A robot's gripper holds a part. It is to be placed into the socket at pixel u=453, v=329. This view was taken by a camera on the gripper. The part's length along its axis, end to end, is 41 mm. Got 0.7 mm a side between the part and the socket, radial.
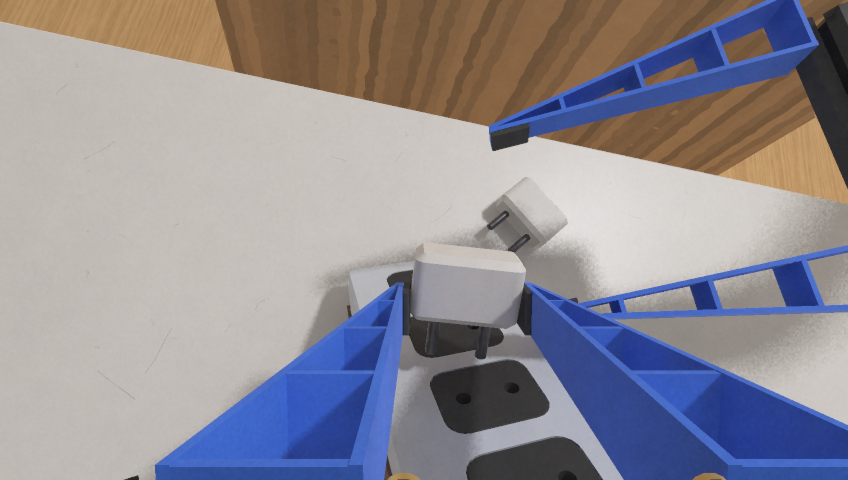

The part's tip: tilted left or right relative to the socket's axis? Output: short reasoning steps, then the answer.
Tip at x=455, y=354
30 mm back along its center line: x=466, y=281
If it were straight, that would be at x=456, y=287
The difference has a component of 10.0 px right
At about 2.81 px/mm, that's 10.0 / 2.81 = 3.6 mm
Its tail end leans asin(3.6 / 30) = 7° that way, so its tip points left
Final answer: left
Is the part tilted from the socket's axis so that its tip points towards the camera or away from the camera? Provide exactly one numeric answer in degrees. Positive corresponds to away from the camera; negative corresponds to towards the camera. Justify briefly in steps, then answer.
If it were straight, the part would be seen about 50° from end-on
It's seen about 61° from end-on
Its tail end leans 61 - 50 = 11° away from the camera, so its tip points towards the camera
Final answer: -11
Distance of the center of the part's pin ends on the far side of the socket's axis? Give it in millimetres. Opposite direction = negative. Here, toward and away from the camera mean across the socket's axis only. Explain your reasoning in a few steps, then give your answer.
Tip at x=455, y=354, socket at x=453, y=329
Gap along the axis ≈ 9.2 mm
Pushed straight in, it lands at x=455, y=373
Its miss has a component of 44.1 px towards the camera
Scale that way ≈ 1.57 px/mm
Offset = 44.1 / 1.57 = 28.1 mm
Final answer: -28.1
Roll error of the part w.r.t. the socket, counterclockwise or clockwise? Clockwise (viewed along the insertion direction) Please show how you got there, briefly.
Across its tip, its midline runs from x=424, y=351 to x=485, y=357
Matched to the socket, that would run from x=426, y=356 to x=483, y=353
So it's rolled about 16° clockwise
Final answer: clockwise
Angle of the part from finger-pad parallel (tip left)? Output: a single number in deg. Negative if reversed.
7
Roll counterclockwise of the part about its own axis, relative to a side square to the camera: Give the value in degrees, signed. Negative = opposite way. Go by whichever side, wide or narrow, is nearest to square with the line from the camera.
8
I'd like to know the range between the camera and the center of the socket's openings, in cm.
22.1 cm
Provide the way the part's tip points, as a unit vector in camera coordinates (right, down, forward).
[-0.12, 0.95, 0.28]
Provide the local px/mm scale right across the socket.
2.3
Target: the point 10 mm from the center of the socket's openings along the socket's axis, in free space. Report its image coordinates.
x=453, y=310
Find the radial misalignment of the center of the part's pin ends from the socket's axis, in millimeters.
28.2 mm
